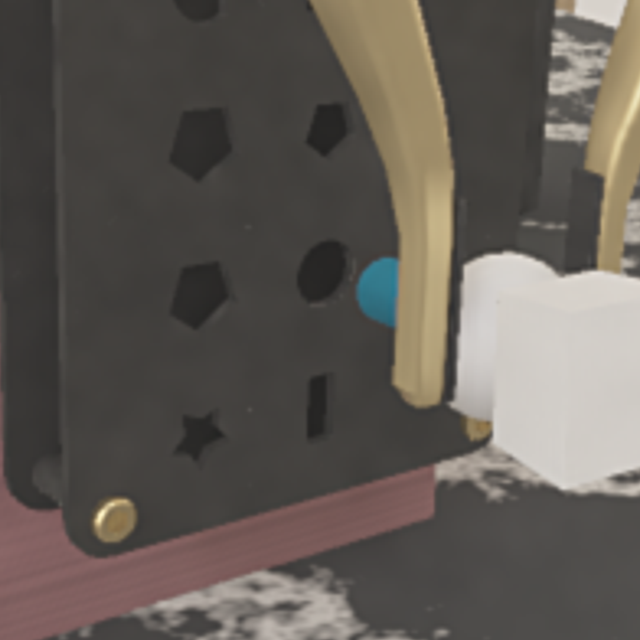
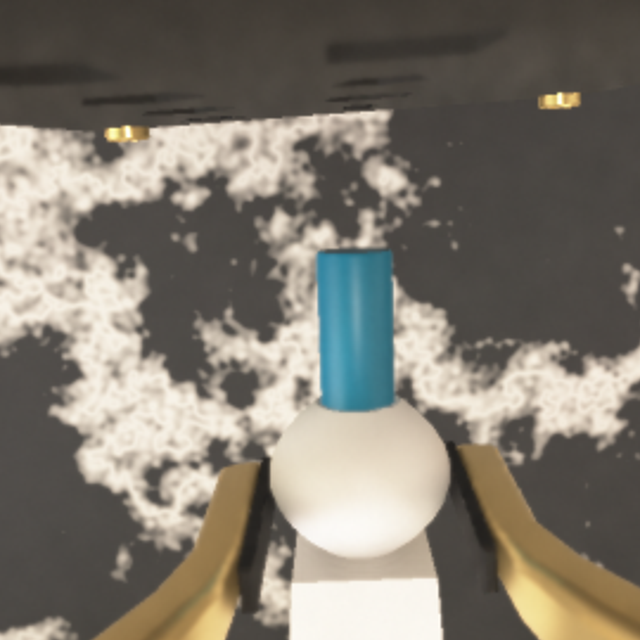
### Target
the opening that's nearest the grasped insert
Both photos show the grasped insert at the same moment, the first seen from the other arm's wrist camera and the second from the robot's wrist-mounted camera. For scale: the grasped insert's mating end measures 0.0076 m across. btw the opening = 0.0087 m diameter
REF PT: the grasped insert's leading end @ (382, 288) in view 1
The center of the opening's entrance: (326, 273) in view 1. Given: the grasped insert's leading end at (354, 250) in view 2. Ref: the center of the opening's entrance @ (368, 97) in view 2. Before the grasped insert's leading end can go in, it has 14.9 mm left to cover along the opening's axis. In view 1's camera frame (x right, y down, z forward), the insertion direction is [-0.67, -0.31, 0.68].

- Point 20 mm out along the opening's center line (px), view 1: (424, 319)
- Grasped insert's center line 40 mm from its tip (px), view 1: (604, 380)
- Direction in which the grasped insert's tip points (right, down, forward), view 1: [-0.63, -0.27, 0.73]
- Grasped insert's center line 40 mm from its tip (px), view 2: (363, 623)
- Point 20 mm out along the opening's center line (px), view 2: (381, 292)
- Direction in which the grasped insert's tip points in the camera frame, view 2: [-0.03, -0.99, -0.13]
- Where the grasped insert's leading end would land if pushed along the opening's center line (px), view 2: (342, 97)
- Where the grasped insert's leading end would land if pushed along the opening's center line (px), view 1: (309, 255)
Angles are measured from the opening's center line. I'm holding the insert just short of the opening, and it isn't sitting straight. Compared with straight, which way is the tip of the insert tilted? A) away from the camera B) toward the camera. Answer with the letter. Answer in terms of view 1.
A
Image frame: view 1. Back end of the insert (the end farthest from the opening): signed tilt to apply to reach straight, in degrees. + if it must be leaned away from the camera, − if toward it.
4°
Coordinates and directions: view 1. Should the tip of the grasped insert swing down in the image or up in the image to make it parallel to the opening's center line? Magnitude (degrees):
Up, 1°
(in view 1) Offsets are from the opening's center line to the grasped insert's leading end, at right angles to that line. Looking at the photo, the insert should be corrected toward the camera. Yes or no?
No
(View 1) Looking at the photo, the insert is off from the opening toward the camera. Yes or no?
Yes
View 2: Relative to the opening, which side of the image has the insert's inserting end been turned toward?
Right
